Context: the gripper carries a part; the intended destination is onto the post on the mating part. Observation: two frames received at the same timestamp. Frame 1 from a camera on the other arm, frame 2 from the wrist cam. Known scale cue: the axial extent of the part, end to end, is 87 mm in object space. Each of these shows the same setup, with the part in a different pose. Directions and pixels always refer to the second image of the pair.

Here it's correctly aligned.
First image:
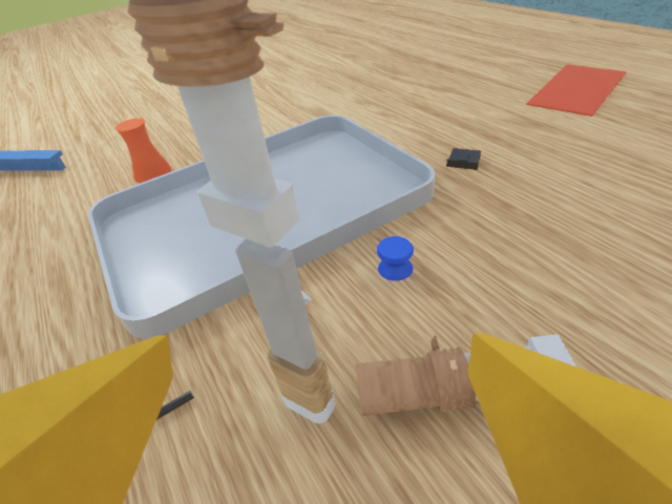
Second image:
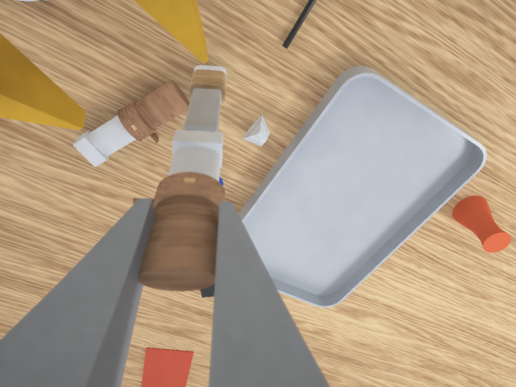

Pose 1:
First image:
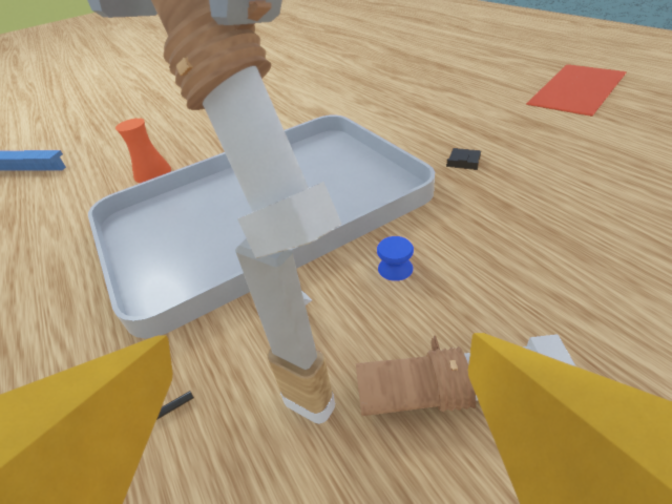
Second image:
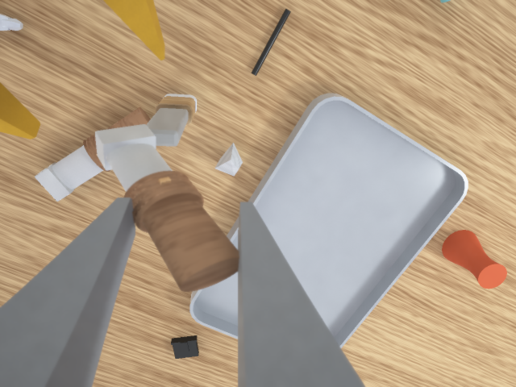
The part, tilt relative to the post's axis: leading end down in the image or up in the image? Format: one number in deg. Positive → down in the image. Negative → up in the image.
-17

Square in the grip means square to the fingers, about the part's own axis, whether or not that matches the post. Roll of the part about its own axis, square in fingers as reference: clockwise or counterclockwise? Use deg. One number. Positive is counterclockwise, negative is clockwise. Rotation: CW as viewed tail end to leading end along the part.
-5

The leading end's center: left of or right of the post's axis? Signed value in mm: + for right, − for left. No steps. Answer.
-15.1

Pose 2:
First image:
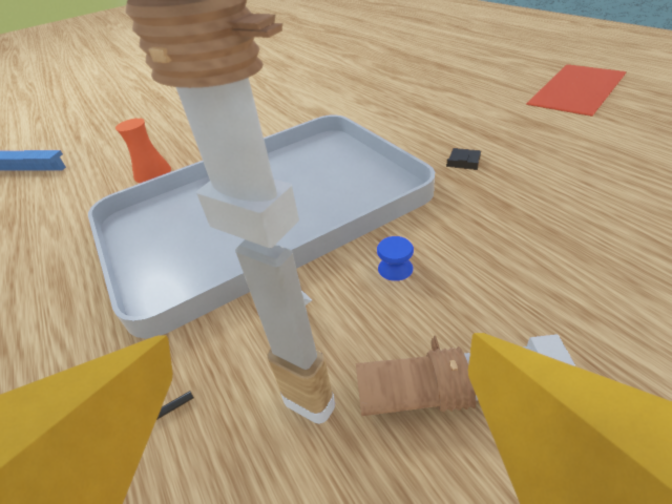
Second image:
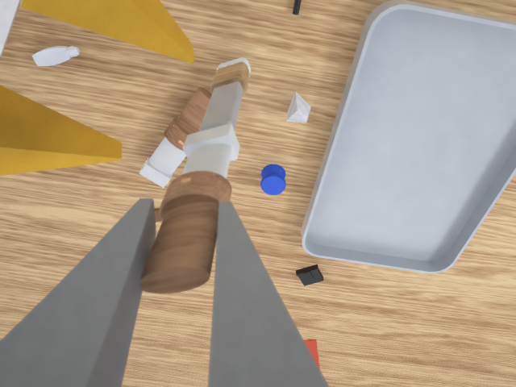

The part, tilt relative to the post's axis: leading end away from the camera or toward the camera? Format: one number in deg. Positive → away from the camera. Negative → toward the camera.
0

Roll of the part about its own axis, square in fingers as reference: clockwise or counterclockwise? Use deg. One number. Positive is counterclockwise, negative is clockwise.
22

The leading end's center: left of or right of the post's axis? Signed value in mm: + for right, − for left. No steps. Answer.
-0.3

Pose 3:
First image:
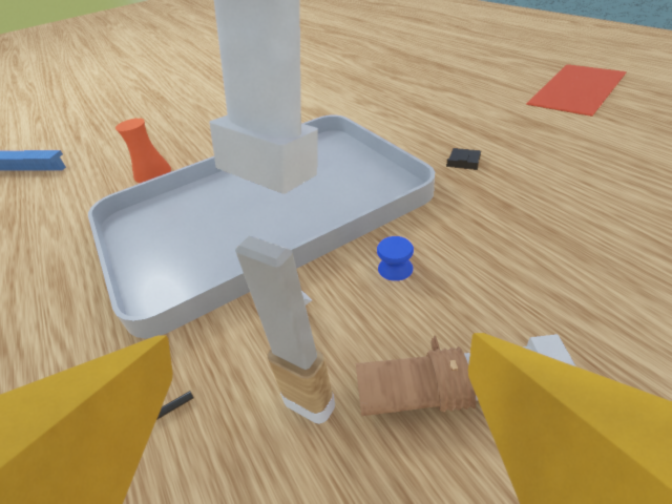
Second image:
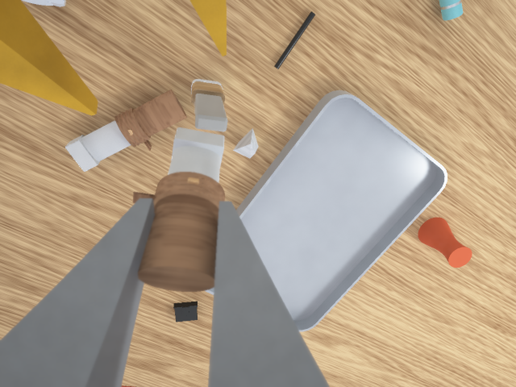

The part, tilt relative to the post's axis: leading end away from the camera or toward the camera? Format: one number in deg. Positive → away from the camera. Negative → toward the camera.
-8

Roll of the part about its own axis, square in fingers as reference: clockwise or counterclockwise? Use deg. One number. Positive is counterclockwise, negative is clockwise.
-8

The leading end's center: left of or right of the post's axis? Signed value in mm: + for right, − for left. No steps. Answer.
-6.9

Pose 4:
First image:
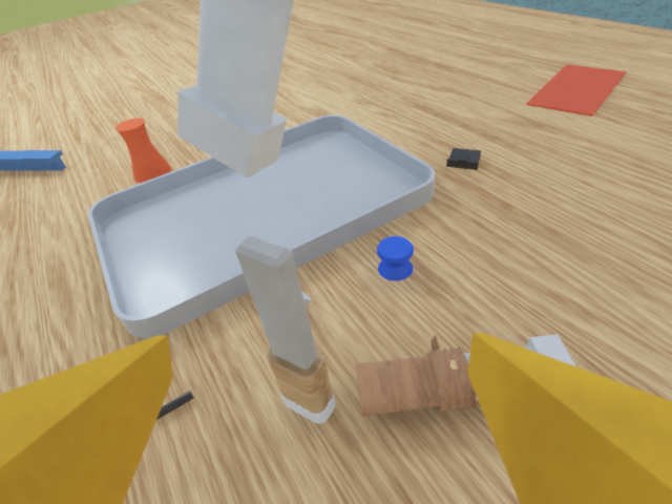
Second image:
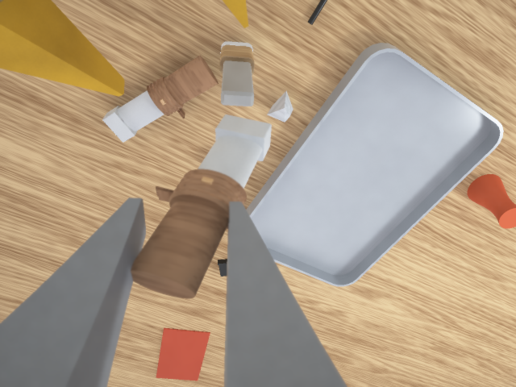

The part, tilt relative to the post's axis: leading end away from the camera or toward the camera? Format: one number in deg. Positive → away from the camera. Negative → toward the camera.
-9

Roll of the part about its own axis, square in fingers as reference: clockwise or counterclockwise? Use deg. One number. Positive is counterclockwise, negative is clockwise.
3

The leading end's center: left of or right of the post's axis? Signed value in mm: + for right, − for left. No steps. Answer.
4.5
